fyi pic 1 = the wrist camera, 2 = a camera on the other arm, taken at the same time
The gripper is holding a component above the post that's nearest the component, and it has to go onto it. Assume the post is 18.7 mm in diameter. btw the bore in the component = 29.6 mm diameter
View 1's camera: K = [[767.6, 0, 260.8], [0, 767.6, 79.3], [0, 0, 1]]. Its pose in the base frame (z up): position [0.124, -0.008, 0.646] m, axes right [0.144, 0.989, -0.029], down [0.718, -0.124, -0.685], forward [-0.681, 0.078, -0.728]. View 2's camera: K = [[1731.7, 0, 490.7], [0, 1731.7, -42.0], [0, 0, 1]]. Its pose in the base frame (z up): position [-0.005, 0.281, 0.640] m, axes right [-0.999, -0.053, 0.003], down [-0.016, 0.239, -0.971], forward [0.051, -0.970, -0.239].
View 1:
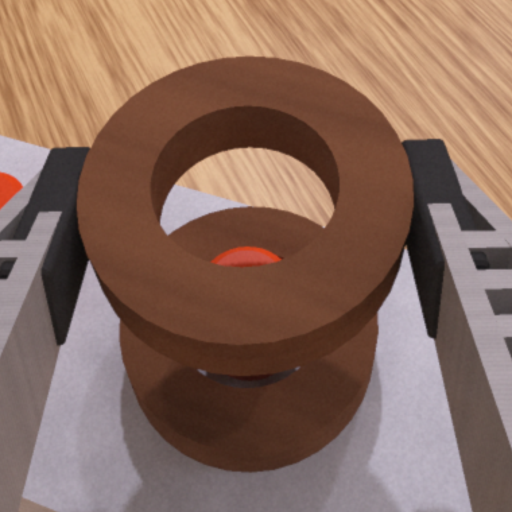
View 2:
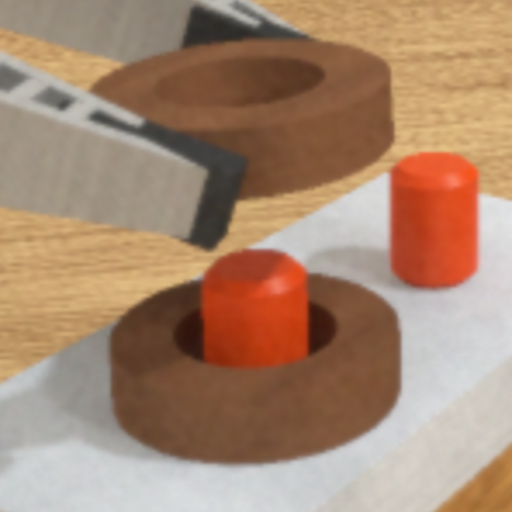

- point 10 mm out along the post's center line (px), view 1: (243, 256)
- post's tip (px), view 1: (245, 284)
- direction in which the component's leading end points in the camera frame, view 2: [0.05, 0.97, 0.23]
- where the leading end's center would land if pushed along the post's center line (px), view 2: (249, 267)
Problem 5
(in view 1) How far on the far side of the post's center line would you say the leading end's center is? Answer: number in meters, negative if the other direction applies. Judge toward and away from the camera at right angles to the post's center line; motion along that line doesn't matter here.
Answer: 0.000
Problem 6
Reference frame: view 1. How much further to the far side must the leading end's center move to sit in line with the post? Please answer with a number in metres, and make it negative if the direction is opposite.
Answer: 0.000
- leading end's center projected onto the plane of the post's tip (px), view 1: (252, 285)
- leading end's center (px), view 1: (247, 219)
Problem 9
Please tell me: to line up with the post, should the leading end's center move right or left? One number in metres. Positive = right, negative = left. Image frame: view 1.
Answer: -0.001
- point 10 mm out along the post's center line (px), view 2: (252, 212)
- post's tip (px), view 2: (254, 264)
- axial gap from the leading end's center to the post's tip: 0.023 m
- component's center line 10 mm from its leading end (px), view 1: (245, 187)
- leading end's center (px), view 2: (245, 147)
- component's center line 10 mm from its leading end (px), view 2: (241, 93)
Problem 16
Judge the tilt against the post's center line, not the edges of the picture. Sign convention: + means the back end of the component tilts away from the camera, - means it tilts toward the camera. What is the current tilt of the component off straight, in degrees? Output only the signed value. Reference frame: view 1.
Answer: -3
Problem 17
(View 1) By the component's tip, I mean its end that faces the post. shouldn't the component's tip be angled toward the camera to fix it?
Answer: yes
